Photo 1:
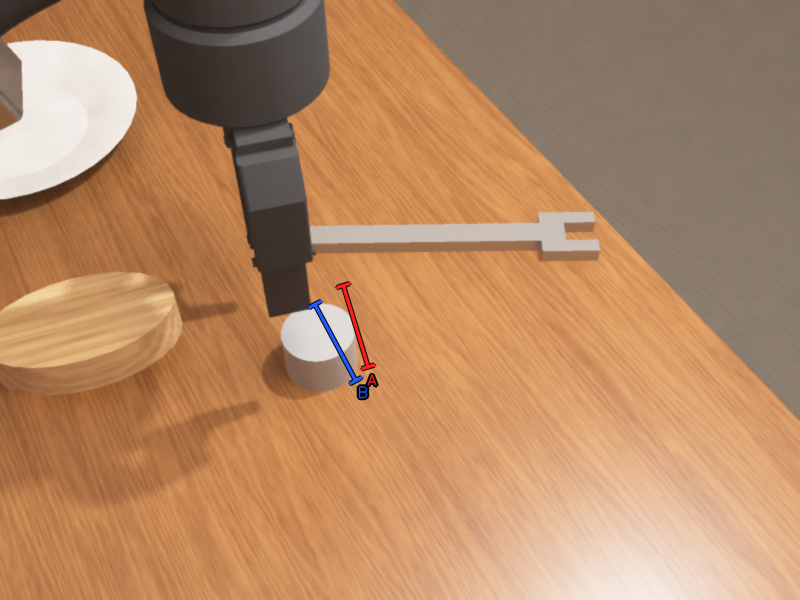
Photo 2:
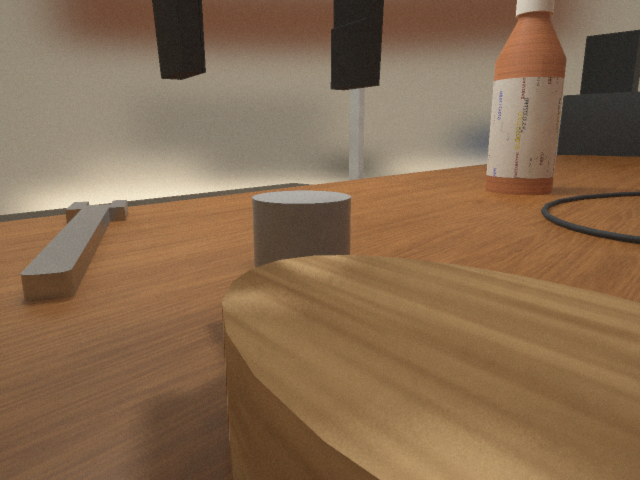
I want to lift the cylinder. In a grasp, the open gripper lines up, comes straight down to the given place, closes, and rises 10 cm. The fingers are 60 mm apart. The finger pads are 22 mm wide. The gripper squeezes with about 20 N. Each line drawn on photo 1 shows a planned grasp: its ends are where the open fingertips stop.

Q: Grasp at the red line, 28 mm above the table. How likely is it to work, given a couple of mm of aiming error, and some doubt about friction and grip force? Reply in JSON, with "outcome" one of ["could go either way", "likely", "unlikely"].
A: {"outcome": "unlikely"}
